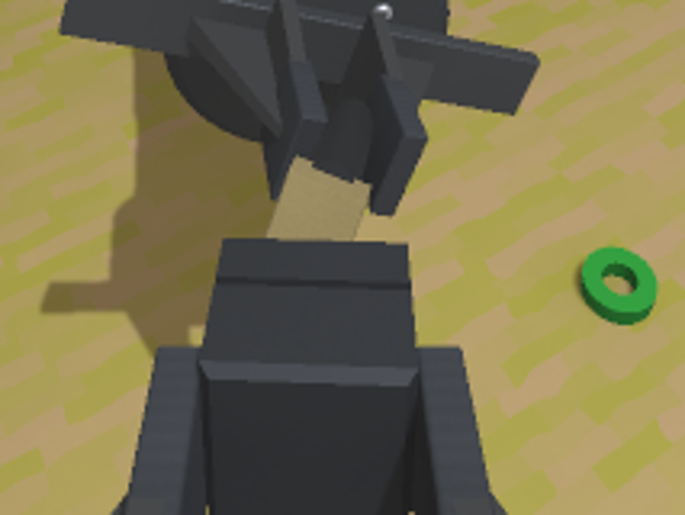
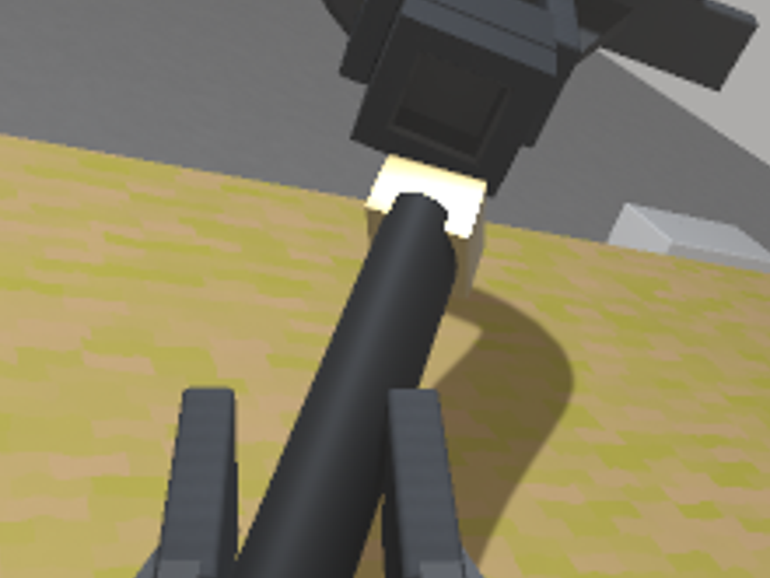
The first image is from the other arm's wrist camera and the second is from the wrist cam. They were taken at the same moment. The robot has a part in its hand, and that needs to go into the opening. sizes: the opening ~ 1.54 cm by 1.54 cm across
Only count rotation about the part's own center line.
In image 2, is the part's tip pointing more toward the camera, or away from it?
away
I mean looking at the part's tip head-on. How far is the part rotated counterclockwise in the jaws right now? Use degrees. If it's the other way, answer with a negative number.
-6
